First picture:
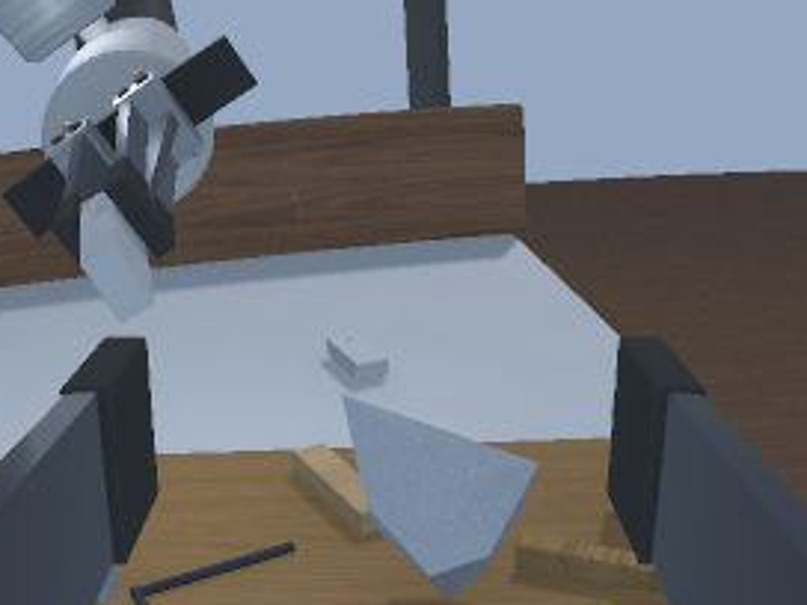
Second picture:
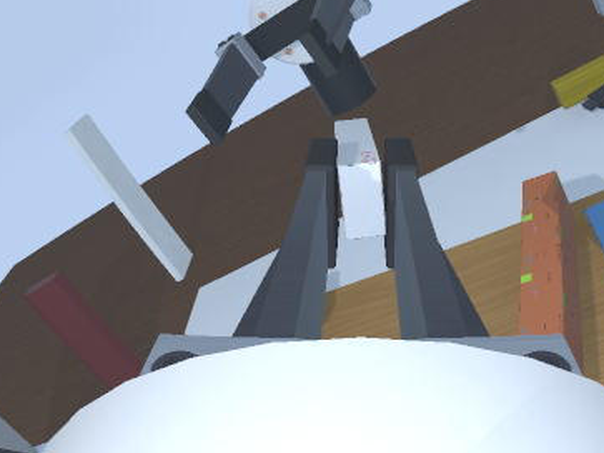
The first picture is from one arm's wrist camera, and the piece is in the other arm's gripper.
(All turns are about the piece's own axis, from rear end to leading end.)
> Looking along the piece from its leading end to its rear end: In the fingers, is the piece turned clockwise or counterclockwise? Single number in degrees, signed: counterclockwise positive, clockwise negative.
-5.4
